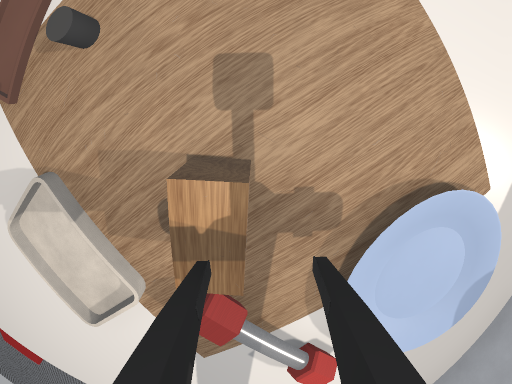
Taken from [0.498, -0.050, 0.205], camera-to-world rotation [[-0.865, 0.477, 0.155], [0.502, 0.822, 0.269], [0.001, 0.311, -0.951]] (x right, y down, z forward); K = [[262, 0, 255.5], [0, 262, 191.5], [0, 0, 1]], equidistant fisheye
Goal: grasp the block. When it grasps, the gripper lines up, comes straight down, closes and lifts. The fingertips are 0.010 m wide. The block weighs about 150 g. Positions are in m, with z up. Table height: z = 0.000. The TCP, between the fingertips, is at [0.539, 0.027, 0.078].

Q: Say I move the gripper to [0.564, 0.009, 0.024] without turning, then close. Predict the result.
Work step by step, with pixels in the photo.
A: Open fingertips: [182, 222] and [259, 220]
Their height above the table: 0.024 m
Way in: clear.
The fingers overlap it by 0.043 m from their tips.
Width at the pads: 0.047 m
Once gripped, the pads press on it about 5° from head-on.
Weight: about 150 g
Center of mass: [215, 221], 0.006 m horizontally from the middle of where it's gripped
The pads can hold that.
Answer: It's held firmly, and lifts cleanly.
